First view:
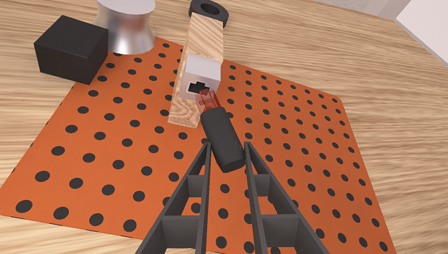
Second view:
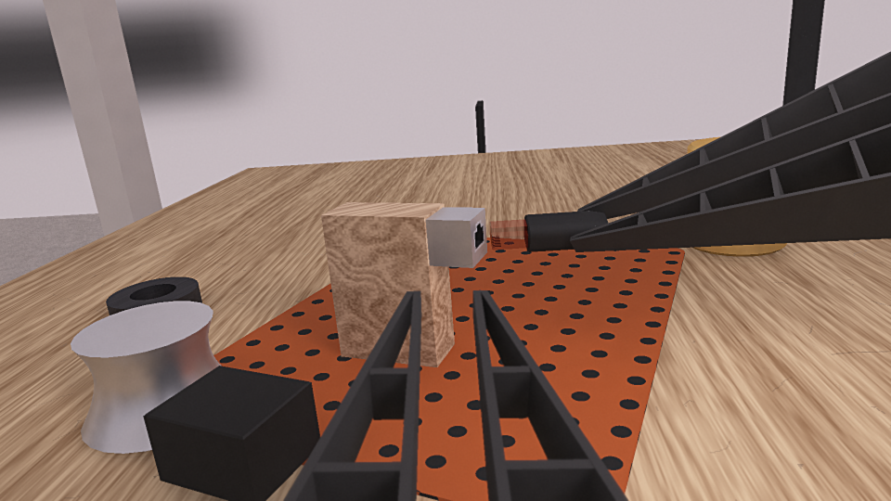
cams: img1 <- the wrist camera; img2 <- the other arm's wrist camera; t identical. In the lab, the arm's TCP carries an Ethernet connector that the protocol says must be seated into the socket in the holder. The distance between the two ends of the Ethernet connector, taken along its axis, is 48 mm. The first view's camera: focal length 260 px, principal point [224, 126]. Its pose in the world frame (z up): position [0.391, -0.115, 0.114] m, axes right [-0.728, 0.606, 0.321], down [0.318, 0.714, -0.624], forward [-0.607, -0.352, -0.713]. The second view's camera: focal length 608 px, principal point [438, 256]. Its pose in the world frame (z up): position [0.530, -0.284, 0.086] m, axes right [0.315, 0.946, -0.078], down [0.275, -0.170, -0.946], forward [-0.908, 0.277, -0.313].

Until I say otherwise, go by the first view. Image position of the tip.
[204, 95]
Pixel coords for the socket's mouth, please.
[198, 89]
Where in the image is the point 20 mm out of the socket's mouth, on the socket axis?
[196, 113]
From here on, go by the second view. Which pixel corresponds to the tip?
[490, 235]
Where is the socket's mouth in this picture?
[479, 237]
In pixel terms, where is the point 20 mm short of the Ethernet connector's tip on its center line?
[538, 232]
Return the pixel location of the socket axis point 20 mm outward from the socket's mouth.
[525, 238]
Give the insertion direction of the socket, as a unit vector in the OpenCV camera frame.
[-0.93, -0.04, 0.36]
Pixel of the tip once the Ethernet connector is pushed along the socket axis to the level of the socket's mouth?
[481, 235]
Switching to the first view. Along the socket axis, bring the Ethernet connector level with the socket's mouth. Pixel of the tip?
[204, 91]
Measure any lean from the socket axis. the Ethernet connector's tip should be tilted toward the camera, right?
no
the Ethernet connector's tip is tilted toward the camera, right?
yes
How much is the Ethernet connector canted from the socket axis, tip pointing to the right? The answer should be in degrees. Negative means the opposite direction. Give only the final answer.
-21
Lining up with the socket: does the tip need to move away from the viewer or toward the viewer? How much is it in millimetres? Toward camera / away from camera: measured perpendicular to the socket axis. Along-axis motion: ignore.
1 mm toward
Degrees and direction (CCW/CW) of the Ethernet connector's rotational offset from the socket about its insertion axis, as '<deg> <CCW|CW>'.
19 CCW
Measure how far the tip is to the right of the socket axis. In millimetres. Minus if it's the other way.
3
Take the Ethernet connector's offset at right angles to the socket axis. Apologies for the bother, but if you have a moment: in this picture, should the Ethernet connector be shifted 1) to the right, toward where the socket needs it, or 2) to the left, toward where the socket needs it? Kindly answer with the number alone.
2
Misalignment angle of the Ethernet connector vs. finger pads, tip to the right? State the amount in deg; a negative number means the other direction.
-20
